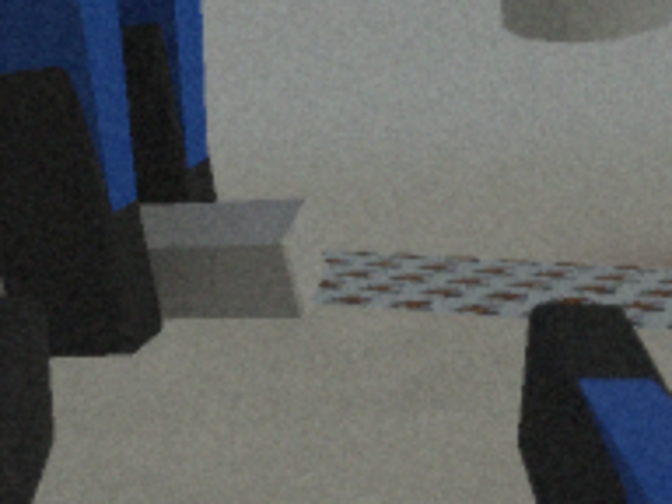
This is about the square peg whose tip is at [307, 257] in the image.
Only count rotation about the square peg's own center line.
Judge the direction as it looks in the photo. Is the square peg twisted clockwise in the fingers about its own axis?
No
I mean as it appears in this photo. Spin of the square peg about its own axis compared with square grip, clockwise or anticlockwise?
Anticlockwise
